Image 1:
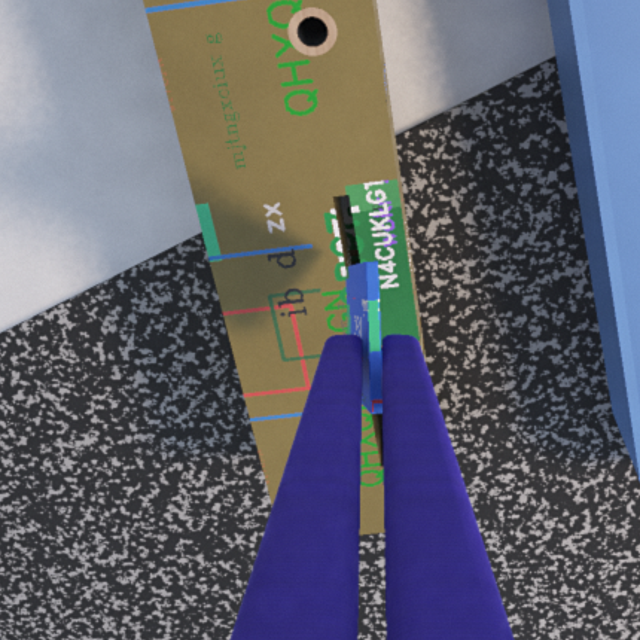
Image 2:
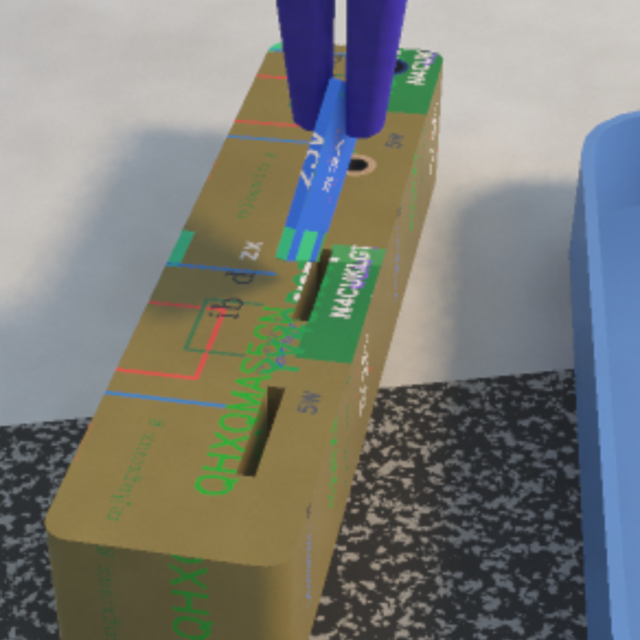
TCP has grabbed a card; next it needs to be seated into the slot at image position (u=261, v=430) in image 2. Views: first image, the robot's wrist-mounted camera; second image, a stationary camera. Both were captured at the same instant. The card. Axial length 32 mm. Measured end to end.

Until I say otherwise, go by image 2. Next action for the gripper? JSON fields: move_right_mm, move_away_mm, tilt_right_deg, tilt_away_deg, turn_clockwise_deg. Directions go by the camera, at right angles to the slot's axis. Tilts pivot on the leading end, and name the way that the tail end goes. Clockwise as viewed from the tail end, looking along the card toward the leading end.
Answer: {"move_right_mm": -6.5, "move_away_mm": -34.8, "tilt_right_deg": -18, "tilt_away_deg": -28, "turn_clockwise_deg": -8}
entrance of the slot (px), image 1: (380, 424)
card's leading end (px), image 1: (352, 327)
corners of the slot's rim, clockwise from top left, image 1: (365, 381), (380, 379), (394, 465), (380, 466)
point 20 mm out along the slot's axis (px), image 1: (381, 490)
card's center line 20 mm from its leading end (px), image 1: (365, 332)
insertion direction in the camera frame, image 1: [0.00, -0.41, 0.91]
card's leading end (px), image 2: (297, 260)
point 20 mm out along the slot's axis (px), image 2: (259, 333)
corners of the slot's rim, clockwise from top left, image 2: (267, 386), (285, 388), (255, 477), (235, 474)
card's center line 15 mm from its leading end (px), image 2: (322, 179)
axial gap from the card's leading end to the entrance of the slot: 12 mm
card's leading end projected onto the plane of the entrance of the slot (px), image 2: (297, 315)
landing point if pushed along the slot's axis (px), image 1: (353, 295)
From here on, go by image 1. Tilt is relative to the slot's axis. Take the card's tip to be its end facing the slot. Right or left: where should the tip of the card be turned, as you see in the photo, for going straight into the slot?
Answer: right
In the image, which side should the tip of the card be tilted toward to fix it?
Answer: Right
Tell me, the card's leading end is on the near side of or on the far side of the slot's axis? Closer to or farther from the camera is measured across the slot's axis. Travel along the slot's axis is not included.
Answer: near side
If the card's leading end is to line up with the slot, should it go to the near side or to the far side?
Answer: far side
